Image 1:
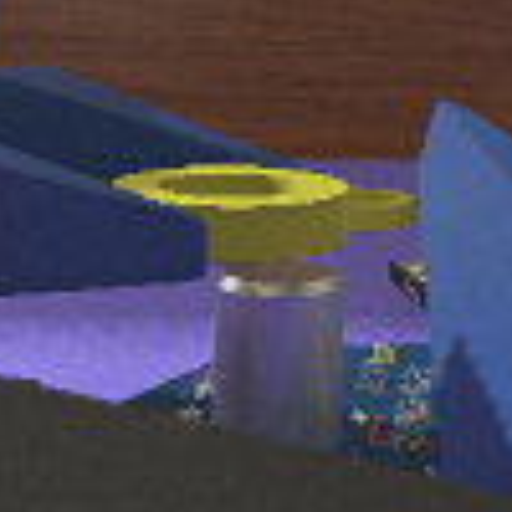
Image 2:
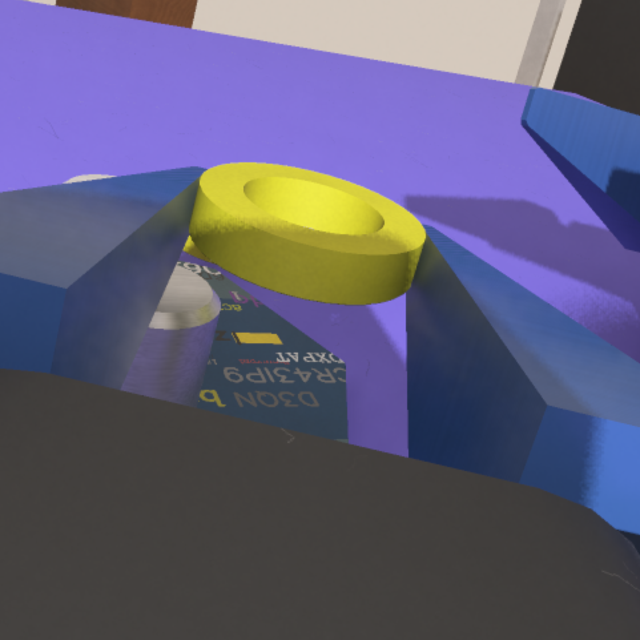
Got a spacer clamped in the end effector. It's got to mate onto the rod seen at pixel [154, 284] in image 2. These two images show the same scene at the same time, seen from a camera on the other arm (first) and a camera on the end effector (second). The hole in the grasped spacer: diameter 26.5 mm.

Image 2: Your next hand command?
Shift the spacer 25 mm to the left and 3 mm nearer to the camera. Then guide it straight on.
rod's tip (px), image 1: (279, 271)
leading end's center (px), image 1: (228, 237)
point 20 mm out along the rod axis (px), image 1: (281, 169)
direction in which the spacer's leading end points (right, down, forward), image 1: [-0.02, 1.00, 0.02]
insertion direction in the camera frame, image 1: [-0.02, 1.00, 0.02]
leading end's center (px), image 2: (302, 250)
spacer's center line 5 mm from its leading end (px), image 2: (308, 226)
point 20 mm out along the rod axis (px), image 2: (177, 181)
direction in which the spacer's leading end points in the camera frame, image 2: [-0.26, 0.93, 0.25]
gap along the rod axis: 11 mm
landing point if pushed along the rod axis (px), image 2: (287, 305)
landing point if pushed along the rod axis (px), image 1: (227, 299)

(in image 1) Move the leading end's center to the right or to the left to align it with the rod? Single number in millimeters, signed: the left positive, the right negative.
-10

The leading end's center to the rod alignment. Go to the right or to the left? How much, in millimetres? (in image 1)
right, 10 mm
